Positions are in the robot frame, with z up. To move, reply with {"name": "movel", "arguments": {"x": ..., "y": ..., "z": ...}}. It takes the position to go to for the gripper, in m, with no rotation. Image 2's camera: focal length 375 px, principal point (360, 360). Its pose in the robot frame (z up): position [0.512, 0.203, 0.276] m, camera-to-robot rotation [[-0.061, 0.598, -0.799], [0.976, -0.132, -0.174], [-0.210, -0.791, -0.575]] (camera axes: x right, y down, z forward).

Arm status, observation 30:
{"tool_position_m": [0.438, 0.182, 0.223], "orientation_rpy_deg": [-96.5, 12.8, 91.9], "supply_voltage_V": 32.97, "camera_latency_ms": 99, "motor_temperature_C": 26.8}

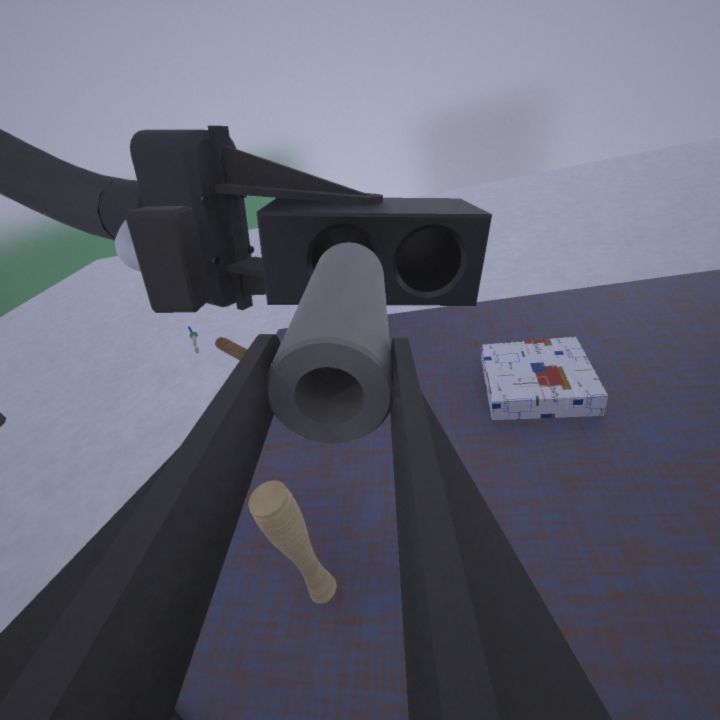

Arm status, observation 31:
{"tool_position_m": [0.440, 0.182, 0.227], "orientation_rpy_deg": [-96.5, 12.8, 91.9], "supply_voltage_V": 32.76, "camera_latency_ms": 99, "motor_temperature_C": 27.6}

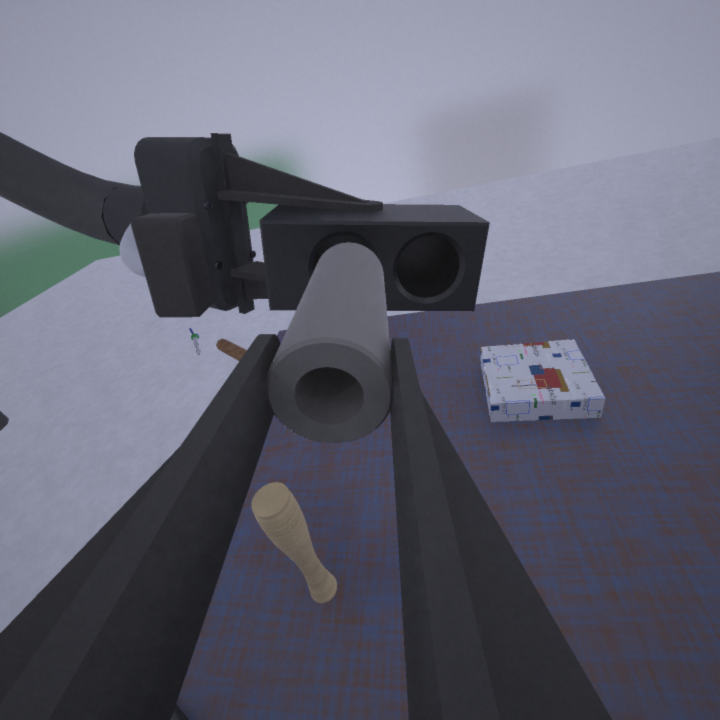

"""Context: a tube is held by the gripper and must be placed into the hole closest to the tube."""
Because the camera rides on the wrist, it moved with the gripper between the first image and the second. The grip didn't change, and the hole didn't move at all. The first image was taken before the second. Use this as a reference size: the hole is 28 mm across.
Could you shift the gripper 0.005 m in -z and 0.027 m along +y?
{"name": "movel", "arguments": {"x": 0.440, "y": 0.209, "z": 0.222}}
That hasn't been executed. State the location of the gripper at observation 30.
[0.438, 0.182, 0.223]
